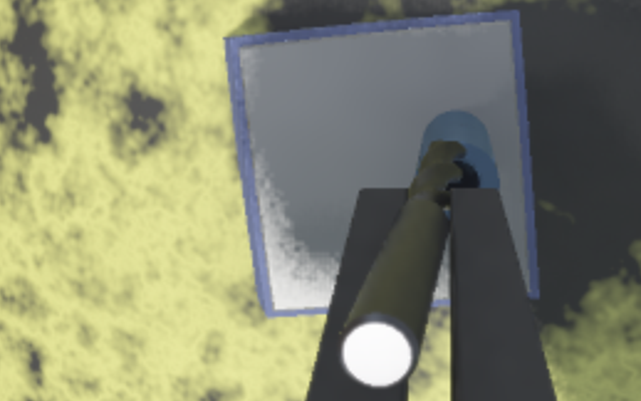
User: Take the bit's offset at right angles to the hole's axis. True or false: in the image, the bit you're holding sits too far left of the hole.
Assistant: True
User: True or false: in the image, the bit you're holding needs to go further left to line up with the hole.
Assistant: False
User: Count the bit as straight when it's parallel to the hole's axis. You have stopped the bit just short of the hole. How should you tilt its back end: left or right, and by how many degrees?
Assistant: Right, 3°
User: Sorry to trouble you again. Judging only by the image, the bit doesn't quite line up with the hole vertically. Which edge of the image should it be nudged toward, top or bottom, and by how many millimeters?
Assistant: Bottom, 7 mm
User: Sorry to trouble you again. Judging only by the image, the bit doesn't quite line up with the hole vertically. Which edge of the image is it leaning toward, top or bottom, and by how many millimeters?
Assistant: Top, 7 mm
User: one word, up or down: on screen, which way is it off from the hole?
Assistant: up
